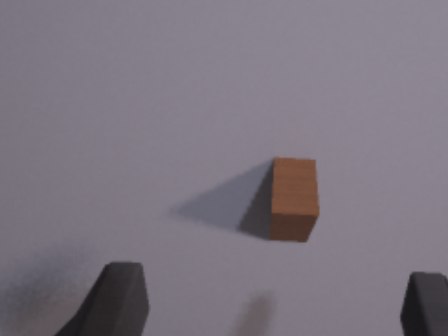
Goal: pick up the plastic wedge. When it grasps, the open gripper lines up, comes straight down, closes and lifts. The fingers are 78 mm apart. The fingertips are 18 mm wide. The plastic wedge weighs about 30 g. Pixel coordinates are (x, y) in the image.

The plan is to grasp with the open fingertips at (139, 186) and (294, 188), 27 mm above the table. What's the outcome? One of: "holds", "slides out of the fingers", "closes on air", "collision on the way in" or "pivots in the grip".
collision on the way in
